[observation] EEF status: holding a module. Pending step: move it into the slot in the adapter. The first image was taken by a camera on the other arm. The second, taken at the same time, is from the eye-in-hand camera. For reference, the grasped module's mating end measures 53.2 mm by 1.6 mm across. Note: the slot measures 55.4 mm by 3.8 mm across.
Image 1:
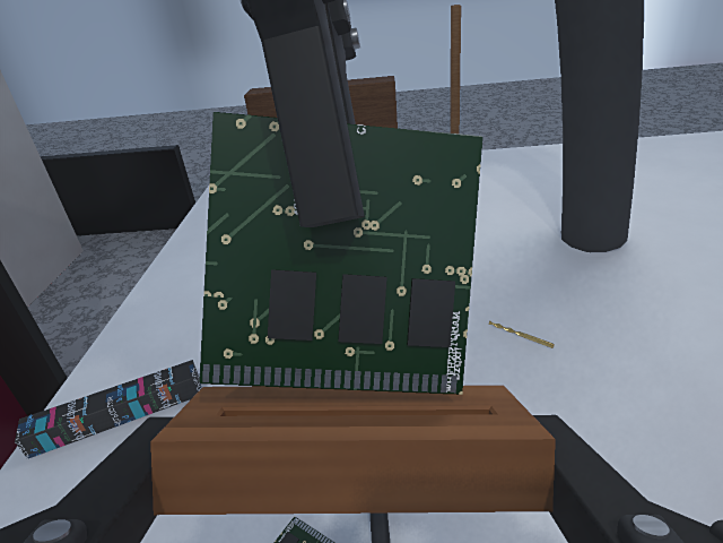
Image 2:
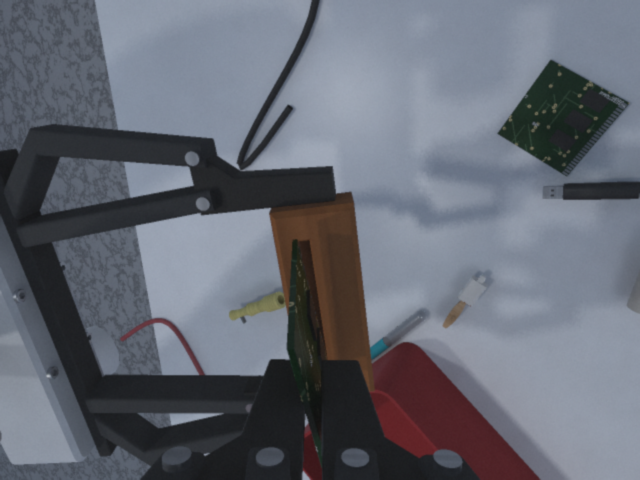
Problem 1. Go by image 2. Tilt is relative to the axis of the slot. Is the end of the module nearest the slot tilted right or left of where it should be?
left

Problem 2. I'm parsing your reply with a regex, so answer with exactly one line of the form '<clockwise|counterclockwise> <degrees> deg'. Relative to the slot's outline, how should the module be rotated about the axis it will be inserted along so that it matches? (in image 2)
clockwise 4 deg

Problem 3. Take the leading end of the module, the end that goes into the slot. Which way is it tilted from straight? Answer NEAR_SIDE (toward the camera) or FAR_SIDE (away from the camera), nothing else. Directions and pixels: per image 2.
NEAR_SIDE

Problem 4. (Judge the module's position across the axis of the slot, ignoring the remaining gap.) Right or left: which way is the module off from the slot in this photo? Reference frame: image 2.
It's off to the left.

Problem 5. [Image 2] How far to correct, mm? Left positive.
-0.9 mm

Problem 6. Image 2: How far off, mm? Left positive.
0.9 mm

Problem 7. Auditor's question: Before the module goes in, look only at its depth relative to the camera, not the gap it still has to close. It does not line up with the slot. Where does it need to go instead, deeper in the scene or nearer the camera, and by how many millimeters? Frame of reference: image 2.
Deeper in the scene, 4.7 mm

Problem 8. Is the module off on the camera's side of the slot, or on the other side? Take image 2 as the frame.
the camera's side

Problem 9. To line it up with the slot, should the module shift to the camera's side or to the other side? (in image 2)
the other side

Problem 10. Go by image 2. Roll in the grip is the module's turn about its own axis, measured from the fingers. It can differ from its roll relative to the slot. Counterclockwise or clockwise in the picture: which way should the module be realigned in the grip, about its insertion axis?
clockwise

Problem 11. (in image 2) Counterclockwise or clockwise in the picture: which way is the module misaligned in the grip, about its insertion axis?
counterclockwise

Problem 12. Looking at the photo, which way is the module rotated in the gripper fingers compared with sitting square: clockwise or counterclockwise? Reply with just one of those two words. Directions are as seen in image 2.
counterclockwise
